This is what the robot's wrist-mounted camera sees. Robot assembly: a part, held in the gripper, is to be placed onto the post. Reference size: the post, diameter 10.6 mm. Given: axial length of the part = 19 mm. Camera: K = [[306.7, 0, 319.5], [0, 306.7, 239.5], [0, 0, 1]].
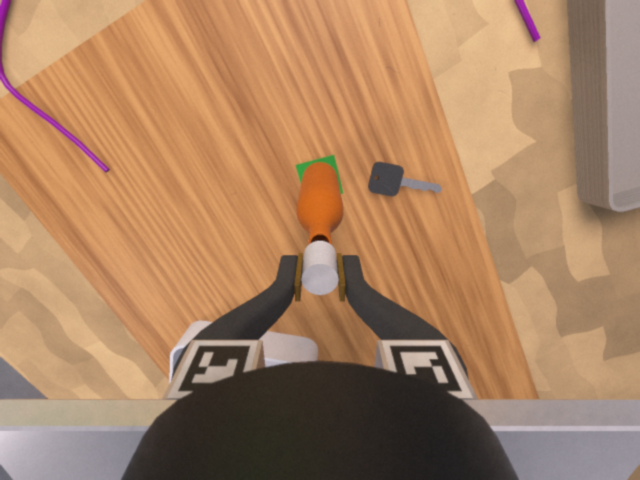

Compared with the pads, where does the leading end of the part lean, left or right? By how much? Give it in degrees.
0.0°
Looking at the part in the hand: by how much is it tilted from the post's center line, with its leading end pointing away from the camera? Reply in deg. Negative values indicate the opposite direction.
0.0
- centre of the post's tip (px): x=320, y=242
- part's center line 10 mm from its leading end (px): x=319, y=266
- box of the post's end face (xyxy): [308, 232, 331, 252]
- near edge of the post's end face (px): x=320, y=232
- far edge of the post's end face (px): x=320, y=252
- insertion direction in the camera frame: [0.00, -0.44, 0.90]
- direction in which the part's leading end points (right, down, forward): [0.00, -0.44, 0.90]
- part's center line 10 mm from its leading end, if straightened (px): x=319, y=266
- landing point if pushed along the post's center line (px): x=319, y=243
